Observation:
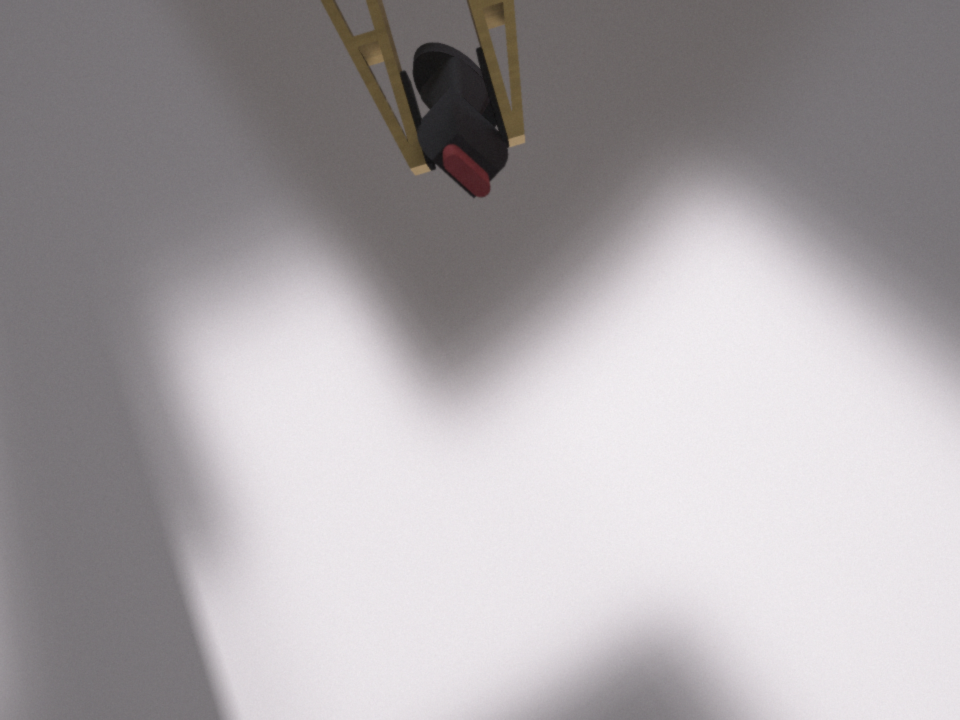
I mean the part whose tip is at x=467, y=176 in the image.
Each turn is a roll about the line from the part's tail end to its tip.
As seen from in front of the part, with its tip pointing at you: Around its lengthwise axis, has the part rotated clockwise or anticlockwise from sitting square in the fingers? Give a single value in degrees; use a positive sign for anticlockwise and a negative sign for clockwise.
31

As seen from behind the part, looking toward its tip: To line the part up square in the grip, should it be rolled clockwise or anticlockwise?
anticlockwise

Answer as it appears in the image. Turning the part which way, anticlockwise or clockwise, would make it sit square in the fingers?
clockwise
